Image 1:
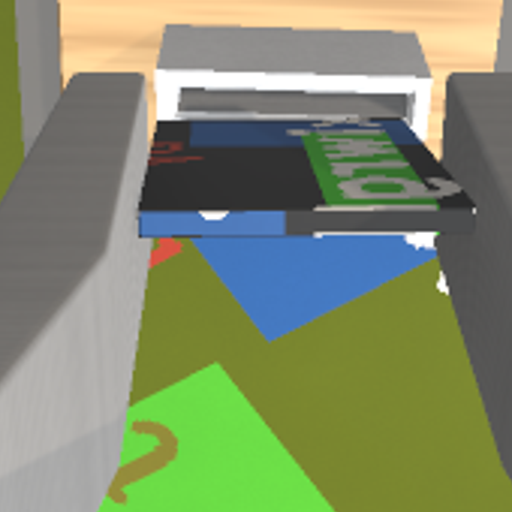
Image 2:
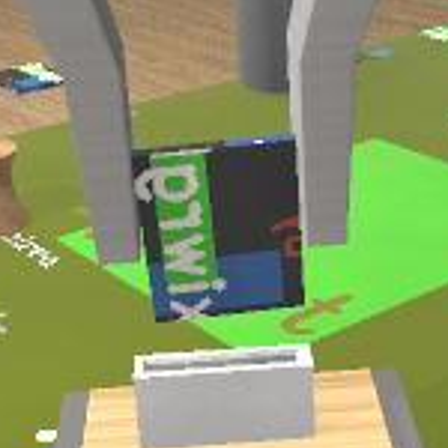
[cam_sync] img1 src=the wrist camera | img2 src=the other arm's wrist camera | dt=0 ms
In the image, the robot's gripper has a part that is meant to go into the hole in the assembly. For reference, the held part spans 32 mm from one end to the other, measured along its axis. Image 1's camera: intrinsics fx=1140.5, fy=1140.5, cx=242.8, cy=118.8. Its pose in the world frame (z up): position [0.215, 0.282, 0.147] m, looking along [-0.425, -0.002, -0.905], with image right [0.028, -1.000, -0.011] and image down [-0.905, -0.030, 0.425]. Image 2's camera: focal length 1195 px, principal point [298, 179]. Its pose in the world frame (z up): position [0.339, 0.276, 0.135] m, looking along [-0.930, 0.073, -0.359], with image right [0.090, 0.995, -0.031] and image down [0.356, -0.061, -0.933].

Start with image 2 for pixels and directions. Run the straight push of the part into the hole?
No. Swing the part's tail end 14° farther from the camera, pivoting on its leading end. Move the part 2 mm left and 2 mm farther from the camera. Then slide it straight in.
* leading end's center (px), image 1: [279, 128]
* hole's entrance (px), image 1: [292, 105]
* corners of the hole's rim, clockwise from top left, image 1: [176, 89], [409, 96], [406, 120], [176, 113]
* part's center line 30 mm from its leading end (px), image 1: [305, 214]
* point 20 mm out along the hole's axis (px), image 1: [298, 196]
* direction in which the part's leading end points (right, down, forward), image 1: [-0.03, -0.20, 0.98]
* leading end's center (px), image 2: [230, 311]
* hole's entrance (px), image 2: [223, 360]
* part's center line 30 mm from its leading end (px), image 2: [214, 156]
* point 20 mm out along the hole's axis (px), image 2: [216, 250]
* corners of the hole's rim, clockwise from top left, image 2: [148, 361], [296, 350], [298, 359], [147, 370]
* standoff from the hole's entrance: 10 mm
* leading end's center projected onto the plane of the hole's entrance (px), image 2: [233, 365]
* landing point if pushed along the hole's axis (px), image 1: [278, 88]

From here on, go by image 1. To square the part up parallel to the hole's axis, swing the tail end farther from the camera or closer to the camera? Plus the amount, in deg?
farther, 14°

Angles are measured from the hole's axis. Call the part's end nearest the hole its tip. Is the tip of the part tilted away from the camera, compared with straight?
Yes

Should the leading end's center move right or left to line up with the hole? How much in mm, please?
right, 1 mm

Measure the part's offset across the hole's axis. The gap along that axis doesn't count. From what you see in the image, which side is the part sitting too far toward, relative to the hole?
The left
